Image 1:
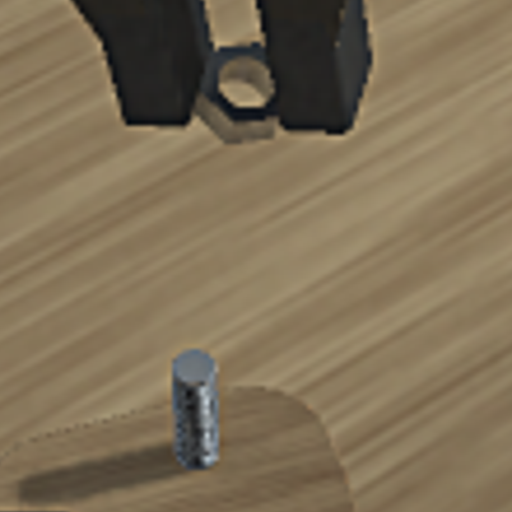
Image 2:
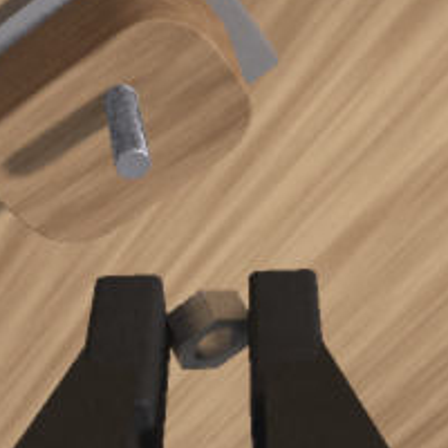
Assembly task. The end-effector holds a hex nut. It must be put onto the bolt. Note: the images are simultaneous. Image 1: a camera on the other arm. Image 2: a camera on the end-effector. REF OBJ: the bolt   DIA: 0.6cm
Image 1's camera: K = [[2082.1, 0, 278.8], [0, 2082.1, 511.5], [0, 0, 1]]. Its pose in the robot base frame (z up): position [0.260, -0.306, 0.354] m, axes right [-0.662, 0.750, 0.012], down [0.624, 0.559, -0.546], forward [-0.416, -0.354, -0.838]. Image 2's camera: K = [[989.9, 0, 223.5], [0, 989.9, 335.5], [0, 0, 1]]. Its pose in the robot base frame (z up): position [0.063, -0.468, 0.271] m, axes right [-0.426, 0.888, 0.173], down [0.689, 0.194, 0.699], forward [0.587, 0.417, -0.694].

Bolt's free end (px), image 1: [194, 366]
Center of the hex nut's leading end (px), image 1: [238, 105]
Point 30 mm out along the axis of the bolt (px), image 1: [188, 211]
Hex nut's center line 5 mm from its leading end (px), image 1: [246, 83]
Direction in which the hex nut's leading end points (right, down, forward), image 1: [-0.20, 0.32, 0.93]
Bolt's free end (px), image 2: [133, 165]
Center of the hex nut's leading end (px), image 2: [200, 313]
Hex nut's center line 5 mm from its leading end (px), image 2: [216, 344]
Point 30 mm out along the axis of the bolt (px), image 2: [157, 290]
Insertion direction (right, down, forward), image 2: [-0.17, -0.70, 0.69]
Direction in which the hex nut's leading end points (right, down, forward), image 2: [-0.41, -0.76, 0.51]
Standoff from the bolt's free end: 42.3 mm
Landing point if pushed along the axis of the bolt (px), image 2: [158, 128]
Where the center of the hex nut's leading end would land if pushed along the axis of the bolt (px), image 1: [239, 336]
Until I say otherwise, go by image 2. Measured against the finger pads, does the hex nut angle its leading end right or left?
Left
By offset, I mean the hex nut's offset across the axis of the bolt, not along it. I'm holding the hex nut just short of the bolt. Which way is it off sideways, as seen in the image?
Right.
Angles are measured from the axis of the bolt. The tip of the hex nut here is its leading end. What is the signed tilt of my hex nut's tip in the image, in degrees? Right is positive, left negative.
-13°
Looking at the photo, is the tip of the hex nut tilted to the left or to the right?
To the left.
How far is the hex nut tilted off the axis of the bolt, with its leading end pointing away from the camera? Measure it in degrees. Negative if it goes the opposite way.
-12
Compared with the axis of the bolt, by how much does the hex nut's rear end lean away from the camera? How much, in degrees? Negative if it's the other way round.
12
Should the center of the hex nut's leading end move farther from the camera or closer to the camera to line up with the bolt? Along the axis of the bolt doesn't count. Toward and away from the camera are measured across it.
Farther
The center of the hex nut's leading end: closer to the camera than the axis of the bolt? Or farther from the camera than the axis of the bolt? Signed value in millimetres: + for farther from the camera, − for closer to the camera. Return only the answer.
-5.9
